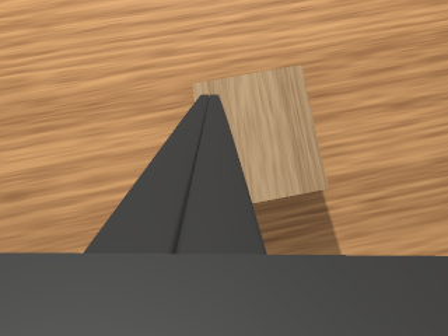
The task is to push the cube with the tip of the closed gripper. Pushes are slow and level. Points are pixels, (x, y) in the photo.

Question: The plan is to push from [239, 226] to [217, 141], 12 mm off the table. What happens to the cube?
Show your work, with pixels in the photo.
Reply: In the photo, it goes mostly up.
The center of mass is at [254, 131].
The push's line passes left of the center of mass.
Pushing up, left of the center of mass, turns it clockwise.
Answer: It slides, and turns clockwise by about 35° (seen from above).
